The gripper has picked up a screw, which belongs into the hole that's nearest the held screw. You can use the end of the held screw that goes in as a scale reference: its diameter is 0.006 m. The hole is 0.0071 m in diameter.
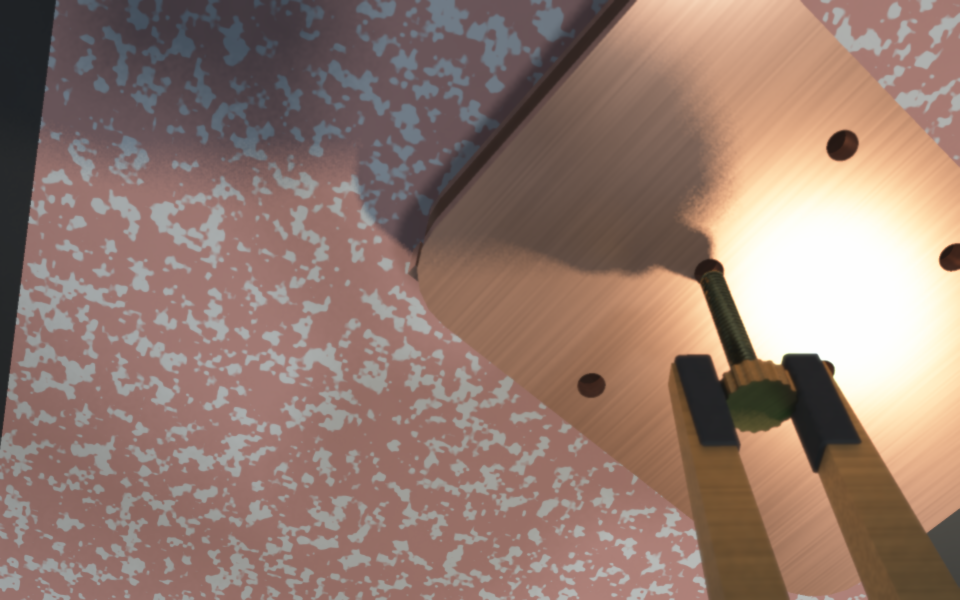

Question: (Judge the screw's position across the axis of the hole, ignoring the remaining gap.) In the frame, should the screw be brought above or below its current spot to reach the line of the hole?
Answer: Above
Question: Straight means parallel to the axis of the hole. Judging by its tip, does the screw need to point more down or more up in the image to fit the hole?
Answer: down
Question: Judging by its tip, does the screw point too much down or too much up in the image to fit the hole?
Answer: up
